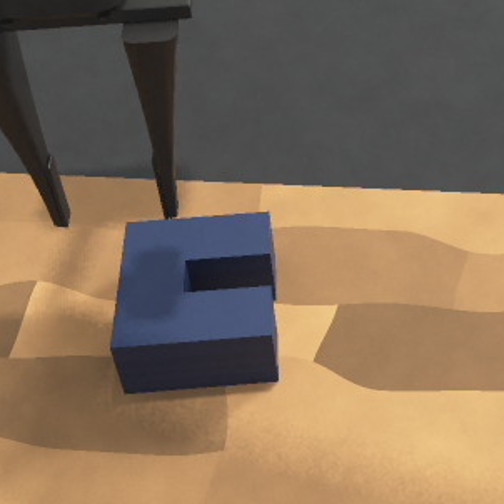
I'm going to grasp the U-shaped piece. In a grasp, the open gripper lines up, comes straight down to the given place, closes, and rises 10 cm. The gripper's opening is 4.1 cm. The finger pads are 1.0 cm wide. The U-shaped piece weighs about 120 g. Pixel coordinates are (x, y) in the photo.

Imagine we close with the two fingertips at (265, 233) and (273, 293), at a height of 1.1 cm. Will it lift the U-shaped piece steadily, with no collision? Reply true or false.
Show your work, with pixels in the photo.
Way in: clear.
The fingers overlap it by 2.0 cm from their tips.
Width at the pads: 2.8 cm
Once gripped, the pads press on it head-on.
Weight: about 120 g
Center of mass: (194, 299), 4.2 cm horizontally from the middle of where it's gripped
The pads can hold that.
Answer: true
